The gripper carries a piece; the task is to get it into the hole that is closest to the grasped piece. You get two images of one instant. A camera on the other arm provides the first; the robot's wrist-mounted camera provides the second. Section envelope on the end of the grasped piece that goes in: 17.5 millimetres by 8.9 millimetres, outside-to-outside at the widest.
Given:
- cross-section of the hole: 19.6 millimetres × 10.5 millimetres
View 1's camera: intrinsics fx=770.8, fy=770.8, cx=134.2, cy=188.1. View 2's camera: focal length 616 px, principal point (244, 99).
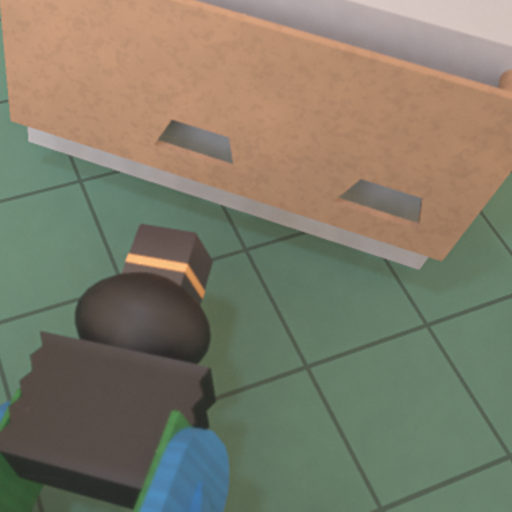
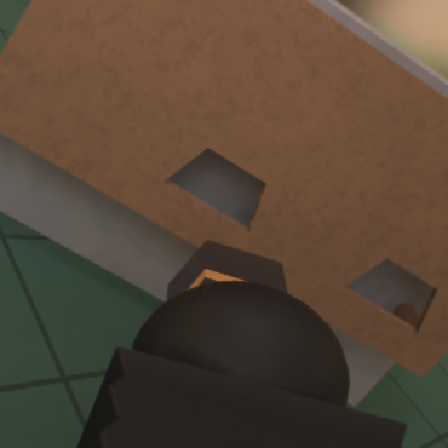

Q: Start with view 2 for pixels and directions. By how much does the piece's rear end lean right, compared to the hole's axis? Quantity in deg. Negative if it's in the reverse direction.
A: 2
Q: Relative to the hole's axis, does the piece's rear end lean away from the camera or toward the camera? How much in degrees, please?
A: away, 1°
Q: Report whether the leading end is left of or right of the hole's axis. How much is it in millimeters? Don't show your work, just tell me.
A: right, 2.1 mm
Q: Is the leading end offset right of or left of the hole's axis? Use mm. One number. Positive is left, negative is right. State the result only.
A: -2.1
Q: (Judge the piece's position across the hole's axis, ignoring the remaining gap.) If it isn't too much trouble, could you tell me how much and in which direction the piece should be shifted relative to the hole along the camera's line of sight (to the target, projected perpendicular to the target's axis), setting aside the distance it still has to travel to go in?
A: 1.4 mm toward the camera
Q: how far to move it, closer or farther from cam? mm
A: closer, 1.4 mm
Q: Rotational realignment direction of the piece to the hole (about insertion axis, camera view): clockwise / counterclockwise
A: clockwise
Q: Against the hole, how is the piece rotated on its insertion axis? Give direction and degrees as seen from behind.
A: Anticlockwise 13°
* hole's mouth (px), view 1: (196, 143)
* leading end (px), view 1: (170, 240)
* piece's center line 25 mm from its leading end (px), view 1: (134, 347)
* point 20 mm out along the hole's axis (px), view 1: (169, 211)
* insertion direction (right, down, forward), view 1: [0.33, -0.75, 0.57]
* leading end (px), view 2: (233, 273)
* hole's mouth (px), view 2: (222, 186)
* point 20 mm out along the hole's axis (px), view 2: (220, 242)
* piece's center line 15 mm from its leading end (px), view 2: (237, 344)
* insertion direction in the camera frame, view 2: [-0.02, -0.30, 0.95]
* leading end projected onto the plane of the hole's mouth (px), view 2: (232, 193)
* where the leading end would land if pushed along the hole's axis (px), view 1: (207, 146)
